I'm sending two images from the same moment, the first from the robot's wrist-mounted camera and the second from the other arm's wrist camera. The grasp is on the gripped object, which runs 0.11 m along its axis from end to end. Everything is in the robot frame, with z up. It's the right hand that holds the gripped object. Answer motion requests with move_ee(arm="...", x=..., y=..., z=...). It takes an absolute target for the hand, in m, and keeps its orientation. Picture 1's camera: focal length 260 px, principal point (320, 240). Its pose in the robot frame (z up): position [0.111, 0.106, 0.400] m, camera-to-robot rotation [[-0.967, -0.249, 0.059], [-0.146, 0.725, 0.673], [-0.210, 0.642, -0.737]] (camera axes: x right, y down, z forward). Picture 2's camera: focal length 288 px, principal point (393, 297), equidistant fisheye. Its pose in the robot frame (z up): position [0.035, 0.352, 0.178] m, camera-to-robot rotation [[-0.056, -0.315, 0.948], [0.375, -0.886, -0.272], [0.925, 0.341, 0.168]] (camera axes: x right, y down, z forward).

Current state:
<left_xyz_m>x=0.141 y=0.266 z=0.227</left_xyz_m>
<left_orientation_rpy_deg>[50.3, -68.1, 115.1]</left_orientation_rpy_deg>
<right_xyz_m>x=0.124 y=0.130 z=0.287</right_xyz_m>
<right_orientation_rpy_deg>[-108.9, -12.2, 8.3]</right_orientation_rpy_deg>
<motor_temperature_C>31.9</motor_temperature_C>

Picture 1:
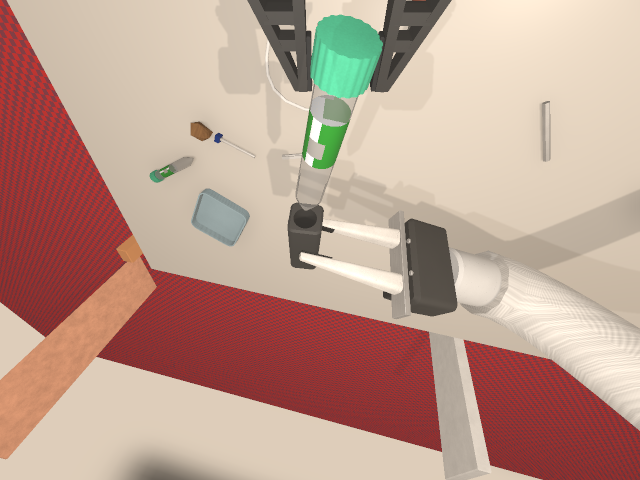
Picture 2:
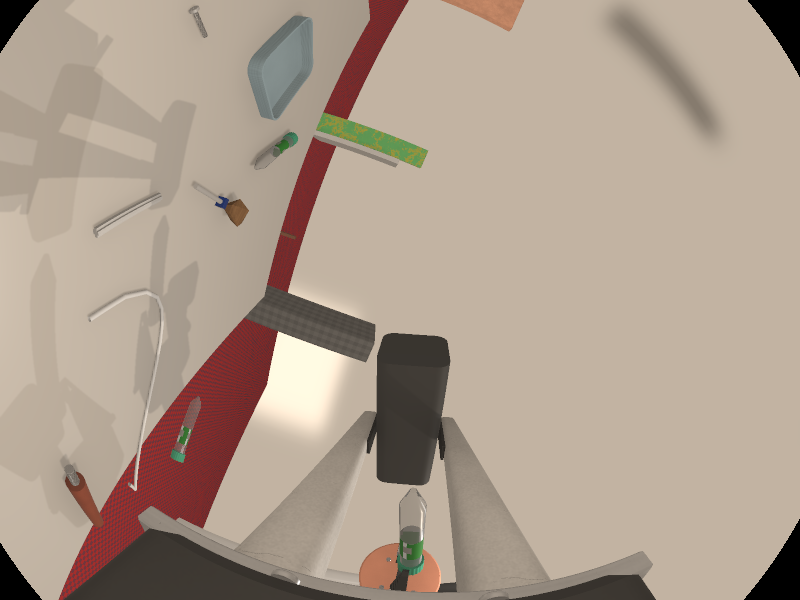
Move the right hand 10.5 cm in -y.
move_ee(arm="right", x=0.124, y=0.025, z=0.287)
